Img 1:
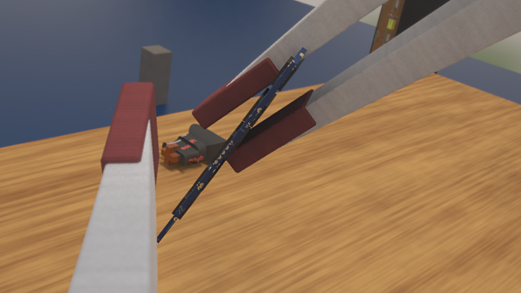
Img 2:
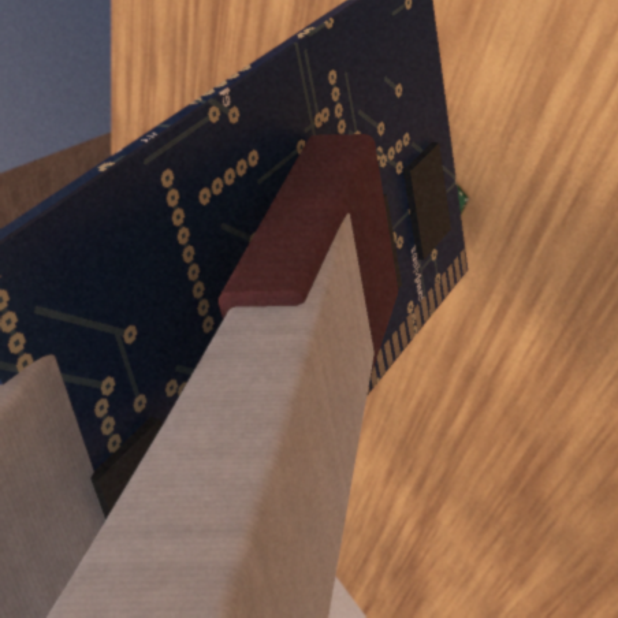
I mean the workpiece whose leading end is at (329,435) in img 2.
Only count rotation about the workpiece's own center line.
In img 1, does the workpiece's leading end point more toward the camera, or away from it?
Toward

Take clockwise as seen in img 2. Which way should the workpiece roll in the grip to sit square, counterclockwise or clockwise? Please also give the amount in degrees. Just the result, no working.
17° counterclockwise
